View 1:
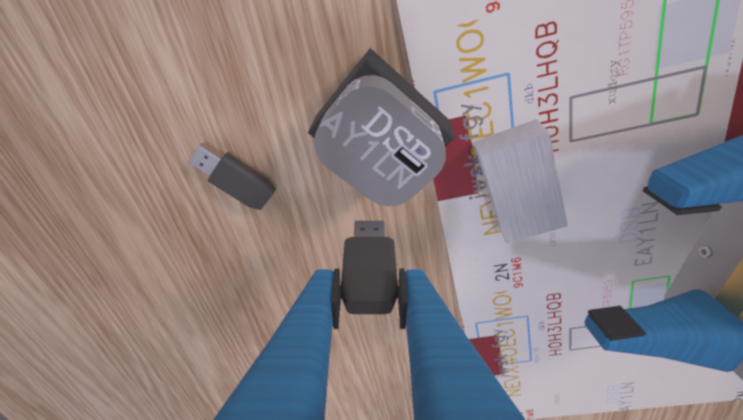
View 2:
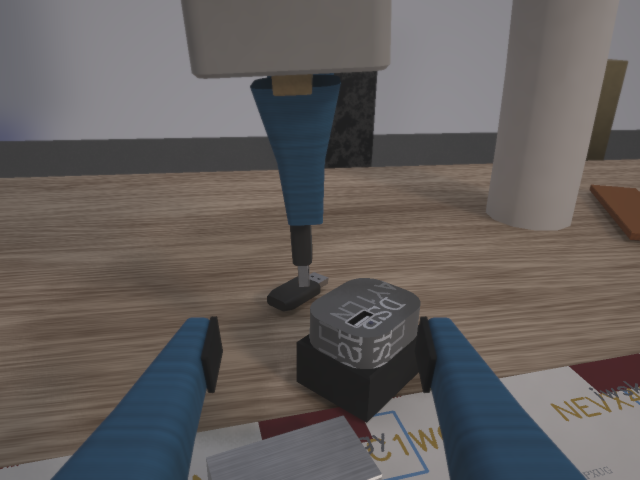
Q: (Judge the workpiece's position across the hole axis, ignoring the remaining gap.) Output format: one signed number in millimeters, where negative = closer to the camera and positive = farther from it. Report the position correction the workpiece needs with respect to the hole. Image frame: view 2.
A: -13.9

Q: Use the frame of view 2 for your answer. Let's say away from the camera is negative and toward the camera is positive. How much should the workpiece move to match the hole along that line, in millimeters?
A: +13.9 mm

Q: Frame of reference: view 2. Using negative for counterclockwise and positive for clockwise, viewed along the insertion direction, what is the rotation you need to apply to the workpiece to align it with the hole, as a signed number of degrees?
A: +40.0°

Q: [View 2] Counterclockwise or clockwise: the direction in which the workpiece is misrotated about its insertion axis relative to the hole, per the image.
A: counterclockwise

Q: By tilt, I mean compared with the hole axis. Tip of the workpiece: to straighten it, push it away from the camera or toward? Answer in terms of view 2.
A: Toward

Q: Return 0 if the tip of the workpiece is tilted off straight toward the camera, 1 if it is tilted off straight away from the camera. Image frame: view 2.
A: 1

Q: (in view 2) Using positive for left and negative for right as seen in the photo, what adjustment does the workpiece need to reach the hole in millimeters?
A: -24.7 mm

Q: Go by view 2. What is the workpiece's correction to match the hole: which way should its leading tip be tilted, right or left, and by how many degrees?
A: Left, 3.4 degrees
